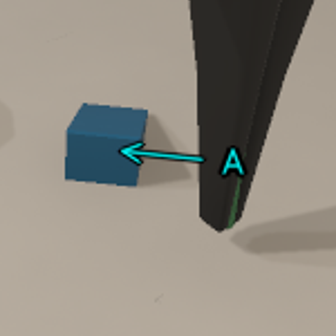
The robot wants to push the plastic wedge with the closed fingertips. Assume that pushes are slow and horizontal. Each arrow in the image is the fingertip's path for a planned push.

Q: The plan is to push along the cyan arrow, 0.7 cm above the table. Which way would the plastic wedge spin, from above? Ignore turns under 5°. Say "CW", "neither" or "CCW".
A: CW
